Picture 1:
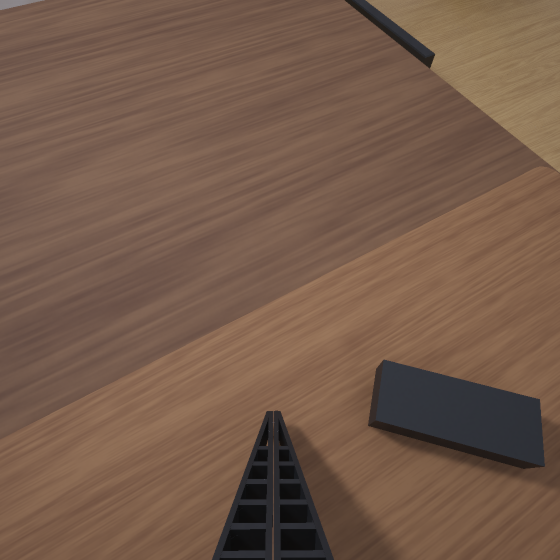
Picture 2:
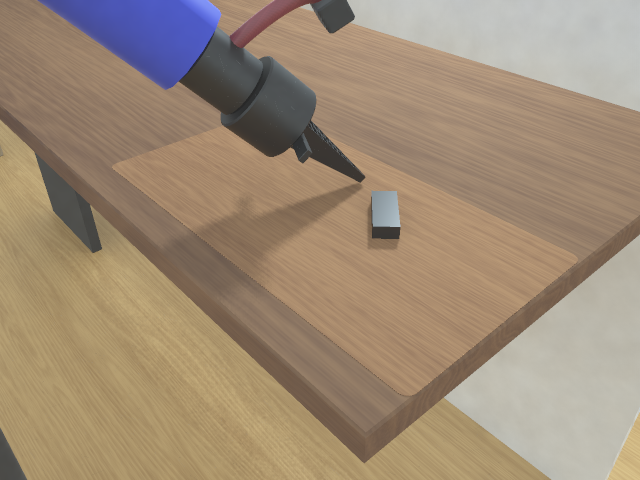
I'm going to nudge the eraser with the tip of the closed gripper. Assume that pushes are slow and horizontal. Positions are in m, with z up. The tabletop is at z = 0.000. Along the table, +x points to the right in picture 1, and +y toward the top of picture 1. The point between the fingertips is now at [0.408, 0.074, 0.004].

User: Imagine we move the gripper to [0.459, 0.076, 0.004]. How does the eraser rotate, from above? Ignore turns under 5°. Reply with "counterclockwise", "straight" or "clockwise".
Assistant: straight

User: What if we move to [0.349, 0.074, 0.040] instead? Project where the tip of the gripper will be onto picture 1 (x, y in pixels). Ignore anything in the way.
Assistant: [77, 398]

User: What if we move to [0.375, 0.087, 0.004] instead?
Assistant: [193, 385]
